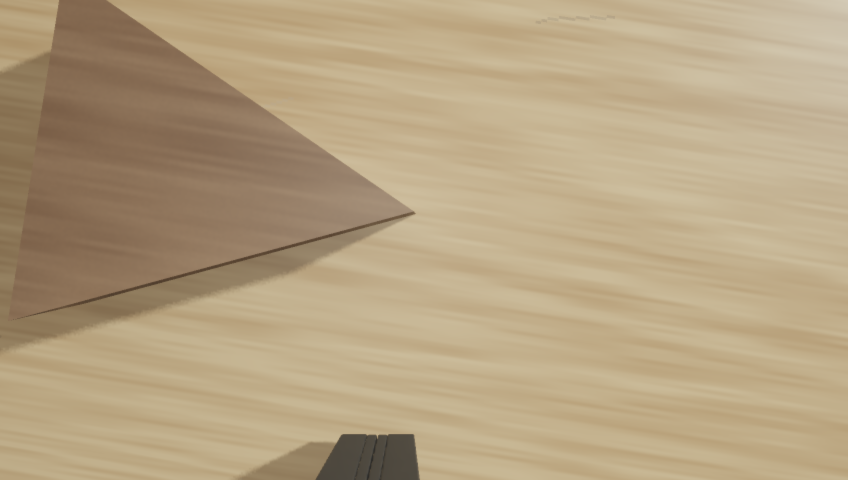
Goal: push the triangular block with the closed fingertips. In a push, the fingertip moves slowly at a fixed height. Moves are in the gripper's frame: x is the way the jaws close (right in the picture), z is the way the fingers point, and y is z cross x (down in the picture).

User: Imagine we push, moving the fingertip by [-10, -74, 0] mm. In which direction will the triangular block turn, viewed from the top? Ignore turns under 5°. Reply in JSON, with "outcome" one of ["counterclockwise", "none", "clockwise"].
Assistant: {"outcome": "counterclockwise"}
